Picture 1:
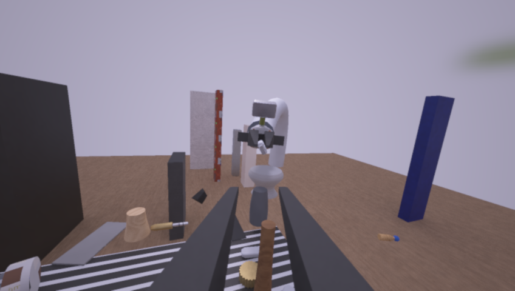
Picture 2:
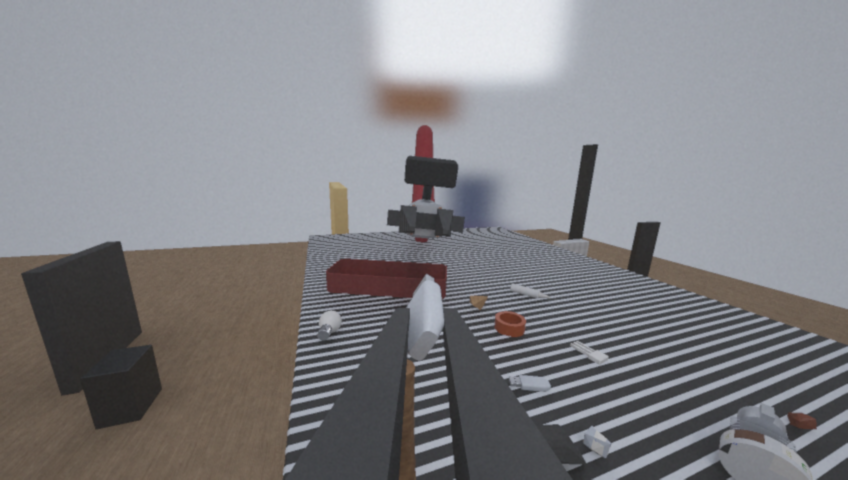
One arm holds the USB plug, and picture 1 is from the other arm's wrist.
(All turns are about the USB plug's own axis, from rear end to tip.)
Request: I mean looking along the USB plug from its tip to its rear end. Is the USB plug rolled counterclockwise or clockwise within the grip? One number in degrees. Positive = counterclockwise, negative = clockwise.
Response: 32
